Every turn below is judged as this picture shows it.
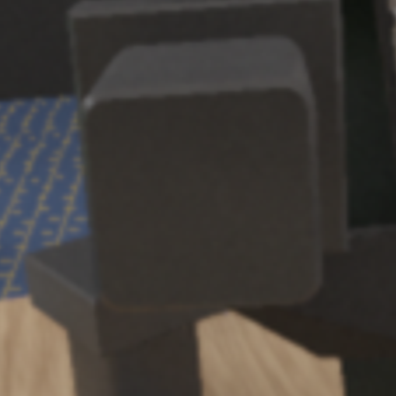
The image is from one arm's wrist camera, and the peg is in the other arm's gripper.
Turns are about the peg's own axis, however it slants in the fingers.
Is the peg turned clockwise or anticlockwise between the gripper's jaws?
Clockwise
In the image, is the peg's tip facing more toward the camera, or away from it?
Toward
